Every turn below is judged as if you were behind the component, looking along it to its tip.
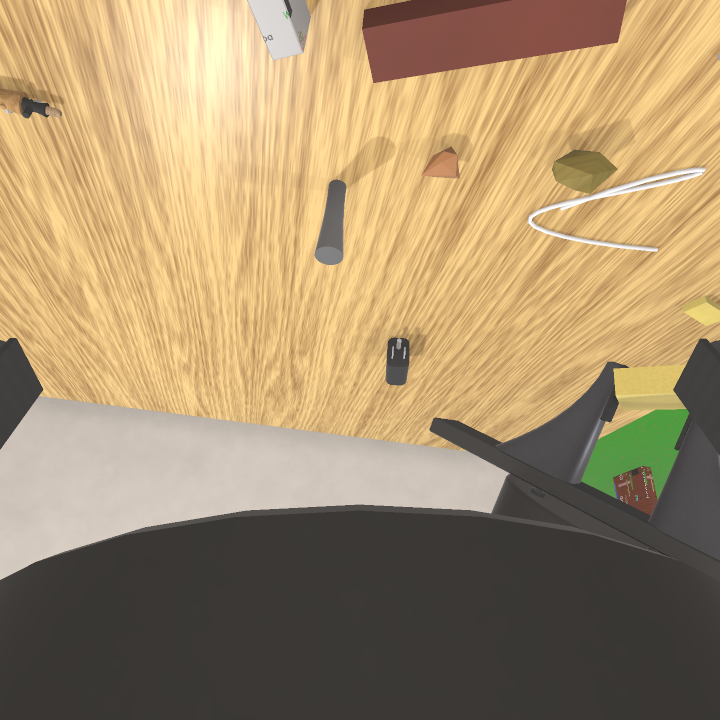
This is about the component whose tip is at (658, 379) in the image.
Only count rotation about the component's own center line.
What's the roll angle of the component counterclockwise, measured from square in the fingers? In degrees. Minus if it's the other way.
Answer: -25
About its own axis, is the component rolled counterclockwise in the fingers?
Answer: no
